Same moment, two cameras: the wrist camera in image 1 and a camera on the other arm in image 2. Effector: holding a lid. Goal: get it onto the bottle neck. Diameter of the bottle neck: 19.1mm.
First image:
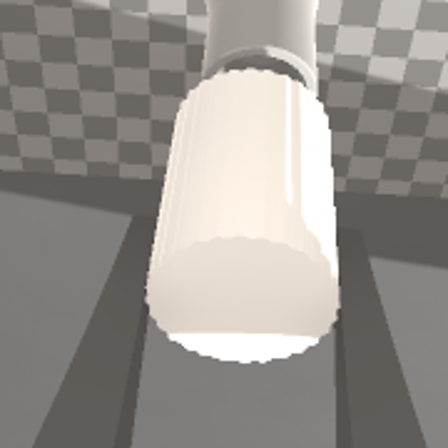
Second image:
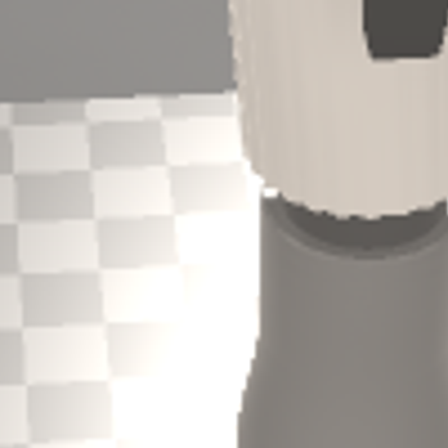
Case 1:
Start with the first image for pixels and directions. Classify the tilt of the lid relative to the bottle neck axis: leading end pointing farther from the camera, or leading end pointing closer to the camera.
Farther

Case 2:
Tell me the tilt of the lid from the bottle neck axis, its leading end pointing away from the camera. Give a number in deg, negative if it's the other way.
5

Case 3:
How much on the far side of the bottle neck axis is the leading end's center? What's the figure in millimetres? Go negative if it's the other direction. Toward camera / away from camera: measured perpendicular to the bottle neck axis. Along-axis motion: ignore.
0
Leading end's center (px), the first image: [252, 129]
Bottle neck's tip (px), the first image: [259, 91]
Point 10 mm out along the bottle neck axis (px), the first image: [257, 137]
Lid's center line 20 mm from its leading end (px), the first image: [246, 231]
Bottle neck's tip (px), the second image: [364, 194]
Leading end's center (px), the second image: [372, 131]
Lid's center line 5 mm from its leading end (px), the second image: [370, 88]
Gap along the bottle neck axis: 8 mm
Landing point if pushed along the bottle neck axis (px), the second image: [368, 200]
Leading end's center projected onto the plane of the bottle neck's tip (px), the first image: [253, 92]
